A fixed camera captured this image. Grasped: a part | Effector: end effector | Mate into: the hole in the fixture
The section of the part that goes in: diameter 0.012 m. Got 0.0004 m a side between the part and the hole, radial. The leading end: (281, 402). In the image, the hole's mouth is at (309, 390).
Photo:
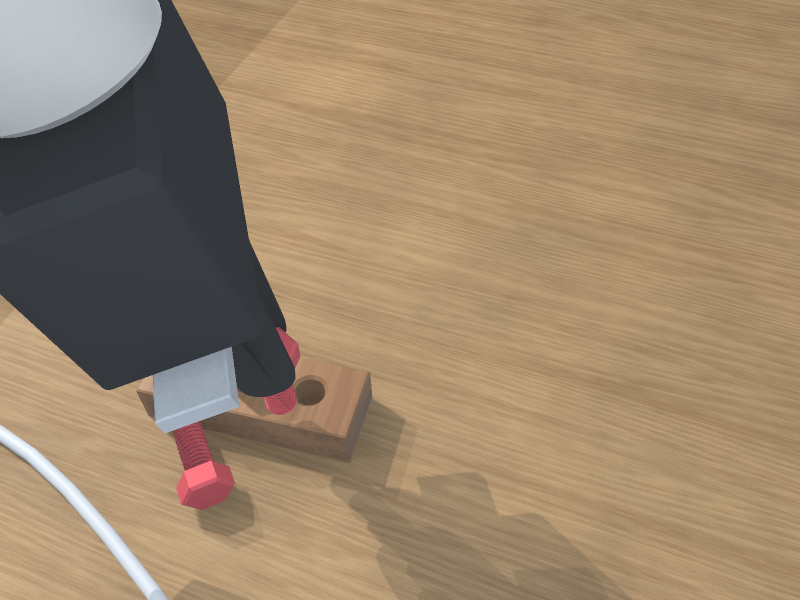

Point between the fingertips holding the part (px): (272, 365)
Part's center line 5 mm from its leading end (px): (279, 395)
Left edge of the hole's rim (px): (294, 394)
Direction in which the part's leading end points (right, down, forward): [0.02, 0.65, 0.76]
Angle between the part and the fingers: 13°
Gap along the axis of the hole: 11.6 mm
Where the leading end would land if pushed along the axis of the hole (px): (285, 418)
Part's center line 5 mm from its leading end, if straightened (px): (279, 395)
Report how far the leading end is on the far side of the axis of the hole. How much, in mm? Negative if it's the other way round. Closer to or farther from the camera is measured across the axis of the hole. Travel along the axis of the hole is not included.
-10.4
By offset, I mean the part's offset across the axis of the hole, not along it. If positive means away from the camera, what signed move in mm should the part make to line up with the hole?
+10.4 mm
